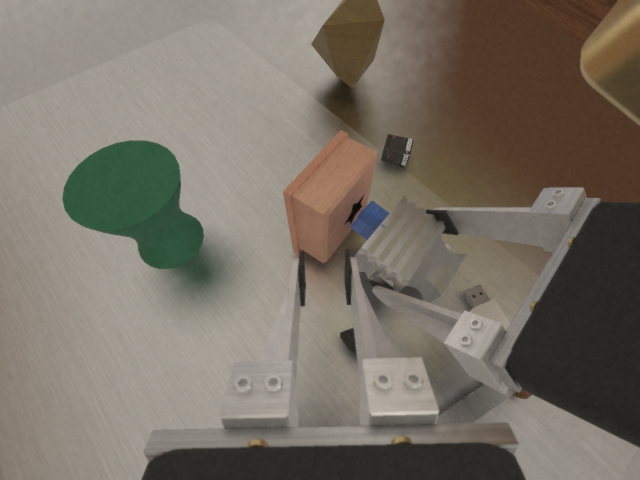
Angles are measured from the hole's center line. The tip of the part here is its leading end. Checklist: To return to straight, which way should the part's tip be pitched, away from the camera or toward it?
The tip should be pitched 6° away from the camera.
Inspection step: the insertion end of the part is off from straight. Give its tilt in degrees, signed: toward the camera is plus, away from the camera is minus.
6°
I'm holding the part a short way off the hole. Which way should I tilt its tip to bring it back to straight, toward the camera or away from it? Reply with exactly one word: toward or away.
away
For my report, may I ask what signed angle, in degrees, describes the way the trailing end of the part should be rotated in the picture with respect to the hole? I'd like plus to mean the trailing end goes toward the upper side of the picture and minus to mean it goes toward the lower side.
+7°
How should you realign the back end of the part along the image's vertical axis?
Tilt it up
